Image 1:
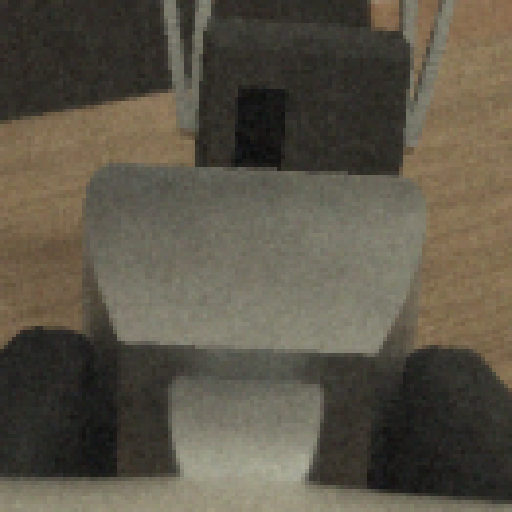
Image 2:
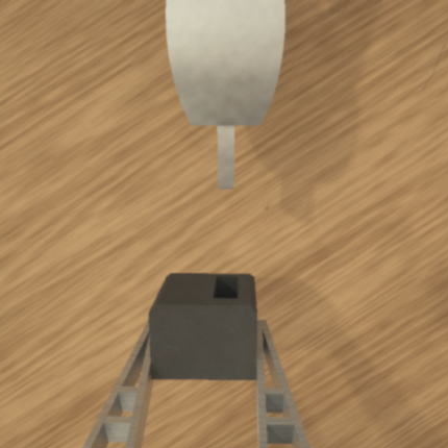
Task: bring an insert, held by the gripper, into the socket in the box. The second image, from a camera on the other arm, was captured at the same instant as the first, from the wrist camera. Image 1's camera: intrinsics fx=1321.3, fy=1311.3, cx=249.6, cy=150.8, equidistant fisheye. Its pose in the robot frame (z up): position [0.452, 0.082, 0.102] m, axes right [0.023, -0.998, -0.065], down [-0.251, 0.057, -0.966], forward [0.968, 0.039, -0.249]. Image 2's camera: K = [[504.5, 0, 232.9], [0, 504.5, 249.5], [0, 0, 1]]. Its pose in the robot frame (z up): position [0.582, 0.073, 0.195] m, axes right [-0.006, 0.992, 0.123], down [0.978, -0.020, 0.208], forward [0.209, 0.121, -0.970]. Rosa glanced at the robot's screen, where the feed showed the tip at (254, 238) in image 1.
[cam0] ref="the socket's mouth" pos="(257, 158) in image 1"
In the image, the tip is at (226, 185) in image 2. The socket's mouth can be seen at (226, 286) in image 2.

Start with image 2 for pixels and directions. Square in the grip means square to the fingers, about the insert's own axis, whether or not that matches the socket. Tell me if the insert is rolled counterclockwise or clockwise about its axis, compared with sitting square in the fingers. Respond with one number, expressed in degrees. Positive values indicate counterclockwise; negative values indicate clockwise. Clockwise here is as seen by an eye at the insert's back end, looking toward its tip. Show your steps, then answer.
Across its tip, its midline runs from (218, 185) to (233, 185)
Square in the fingers, that would run from (218, 185) to (233, 185)
So it's rolled about 0°
Final answer: 0
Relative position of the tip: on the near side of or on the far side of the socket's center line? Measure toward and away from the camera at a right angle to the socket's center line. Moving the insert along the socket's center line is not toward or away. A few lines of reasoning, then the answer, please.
Image 2: tip at (226, 185), socket at (226, 286)
Image 1: tip at (254, 238), socket at (257, 158)
Let g be the gap along the axis, d the offset away from image 2's camera, and s the offset to the right in image 2
s ≈ 0.0 mm
In image 2 it looks 28.1 mm out along the axis: 0.95 g + 0.32 d = 28.1
In image 1 it looks 9.1 mm out along the axis: 0.21 g + 0.98 d = 9.1
Solving: g = 28.5 mm, d = 3.2 mm
Final answer: Far side
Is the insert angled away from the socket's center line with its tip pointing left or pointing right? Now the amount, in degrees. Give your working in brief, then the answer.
Tip at (226, 185)
30 mm back along its center line: (225, 70)
If it were straight, that would be at (225, 70)
The difference has a component of 0.2 px right
At about 3.82 px/mm, that's 0.2 / 3.82 = 0.1 mm
Its back end leans asin(0.1 / 30) = 0° that way
Final answer: 0°
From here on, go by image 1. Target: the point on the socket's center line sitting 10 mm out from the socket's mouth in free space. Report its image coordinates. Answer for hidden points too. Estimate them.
(256, 175)
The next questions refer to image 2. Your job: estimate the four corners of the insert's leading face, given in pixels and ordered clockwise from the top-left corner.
(219, 181), (232, 181), (233, 188), (218, 188)
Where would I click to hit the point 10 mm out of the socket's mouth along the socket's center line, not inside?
(226, 252)
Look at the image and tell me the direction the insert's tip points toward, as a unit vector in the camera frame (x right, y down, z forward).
[0.00, 0.97, 0.25]
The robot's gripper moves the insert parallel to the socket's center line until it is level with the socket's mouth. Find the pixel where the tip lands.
(226, 283)
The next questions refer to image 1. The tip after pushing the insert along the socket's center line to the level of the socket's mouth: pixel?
(256, 180)
